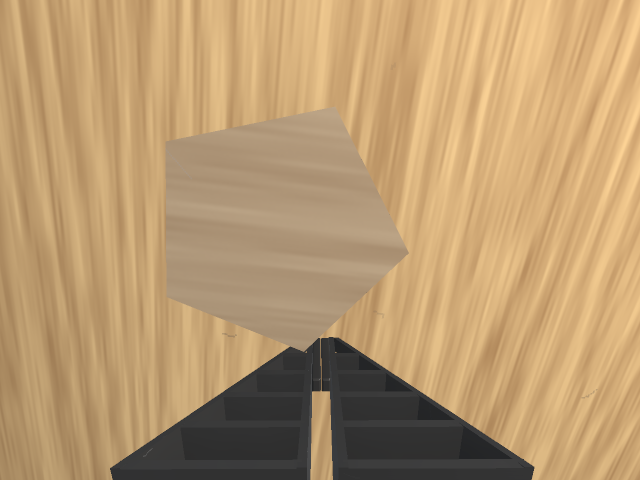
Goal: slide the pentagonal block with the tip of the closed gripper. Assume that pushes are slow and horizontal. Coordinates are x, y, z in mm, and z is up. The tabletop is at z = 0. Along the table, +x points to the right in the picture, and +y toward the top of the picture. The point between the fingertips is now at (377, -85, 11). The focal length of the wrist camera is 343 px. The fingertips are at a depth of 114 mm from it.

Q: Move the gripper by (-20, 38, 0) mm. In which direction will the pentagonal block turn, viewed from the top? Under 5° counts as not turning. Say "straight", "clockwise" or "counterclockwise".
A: clockwise
